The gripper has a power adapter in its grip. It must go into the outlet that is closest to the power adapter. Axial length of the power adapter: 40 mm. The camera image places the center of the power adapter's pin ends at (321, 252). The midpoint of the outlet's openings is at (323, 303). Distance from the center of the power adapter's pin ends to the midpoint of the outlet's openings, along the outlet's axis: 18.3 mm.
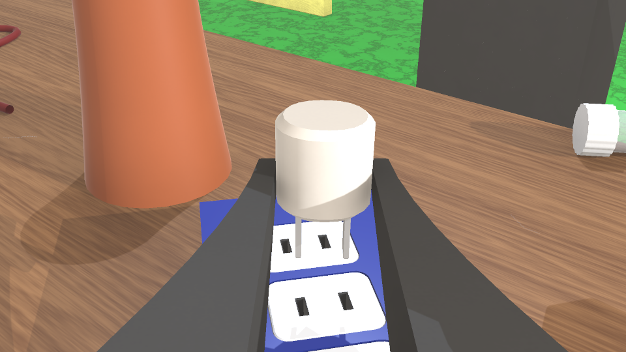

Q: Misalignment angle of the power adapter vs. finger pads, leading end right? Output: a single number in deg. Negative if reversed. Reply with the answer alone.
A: -0.9
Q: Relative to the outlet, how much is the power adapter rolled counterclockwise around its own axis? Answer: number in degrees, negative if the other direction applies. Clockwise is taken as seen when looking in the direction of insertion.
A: -11.0
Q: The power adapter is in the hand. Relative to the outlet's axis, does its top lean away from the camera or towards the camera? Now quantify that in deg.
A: Away, 1.5°
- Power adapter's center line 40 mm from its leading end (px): (325, 115)
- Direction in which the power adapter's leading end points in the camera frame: [-0.01, 0.88, 0.47]
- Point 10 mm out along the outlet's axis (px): (324, 276)
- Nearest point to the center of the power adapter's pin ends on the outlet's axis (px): (324, 251)
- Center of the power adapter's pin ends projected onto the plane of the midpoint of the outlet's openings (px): (321, 304)
